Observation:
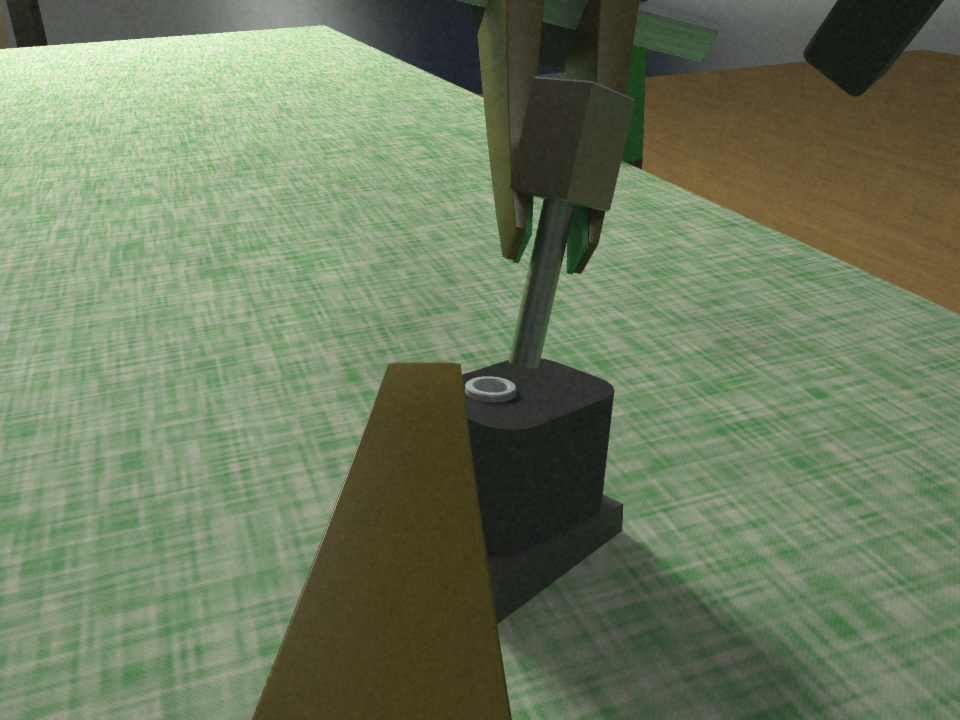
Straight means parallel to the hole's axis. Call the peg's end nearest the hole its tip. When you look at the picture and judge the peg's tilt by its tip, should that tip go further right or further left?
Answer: The tip should go further right.
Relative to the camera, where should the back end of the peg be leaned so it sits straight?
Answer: Toward the camera
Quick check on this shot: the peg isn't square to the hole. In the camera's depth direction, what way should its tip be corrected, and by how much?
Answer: Away from the camera, 11°
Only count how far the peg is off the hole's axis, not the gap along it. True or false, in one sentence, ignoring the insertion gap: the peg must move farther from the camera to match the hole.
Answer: True, it must move farther from the camera.
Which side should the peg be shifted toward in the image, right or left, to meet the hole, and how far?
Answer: Left, 8.2 mm
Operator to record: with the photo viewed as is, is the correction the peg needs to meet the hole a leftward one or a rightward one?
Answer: Leftward
